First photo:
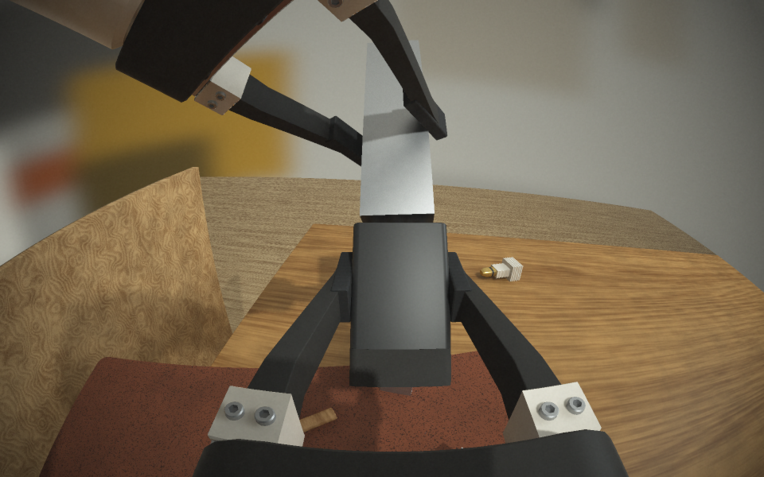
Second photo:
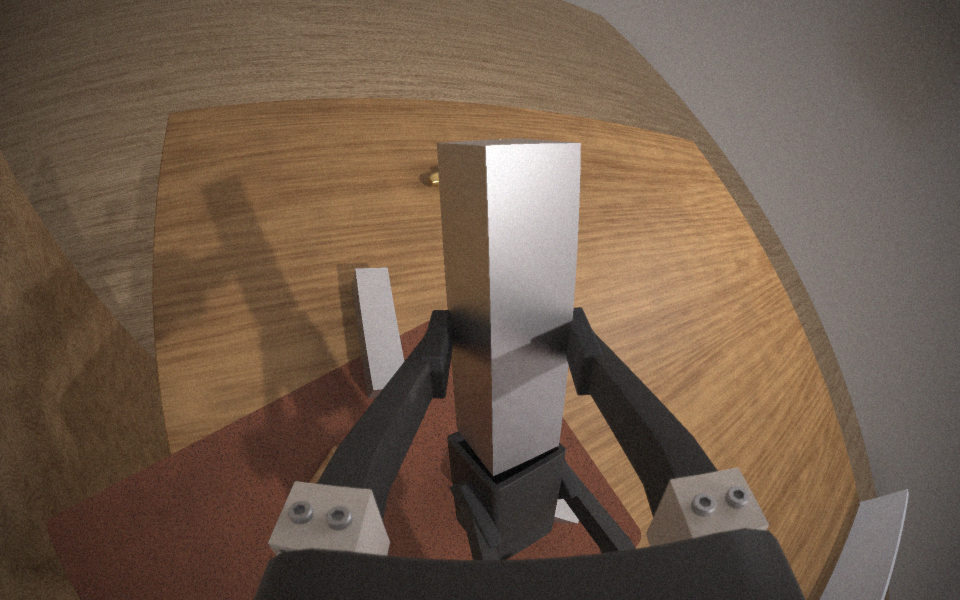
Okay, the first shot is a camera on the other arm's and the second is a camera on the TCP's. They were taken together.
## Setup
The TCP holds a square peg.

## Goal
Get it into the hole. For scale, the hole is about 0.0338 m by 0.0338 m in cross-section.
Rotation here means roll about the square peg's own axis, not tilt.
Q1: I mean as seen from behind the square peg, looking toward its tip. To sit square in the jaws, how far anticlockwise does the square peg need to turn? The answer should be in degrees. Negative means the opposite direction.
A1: -30

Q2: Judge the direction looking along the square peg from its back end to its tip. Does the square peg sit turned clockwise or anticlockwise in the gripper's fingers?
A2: anticlockwise

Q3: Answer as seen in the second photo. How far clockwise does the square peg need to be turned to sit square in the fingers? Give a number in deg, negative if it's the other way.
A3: 30

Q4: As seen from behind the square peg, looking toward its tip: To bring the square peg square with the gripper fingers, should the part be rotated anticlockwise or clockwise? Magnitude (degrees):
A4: clockwise, 30°

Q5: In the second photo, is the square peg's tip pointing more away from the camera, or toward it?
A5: away
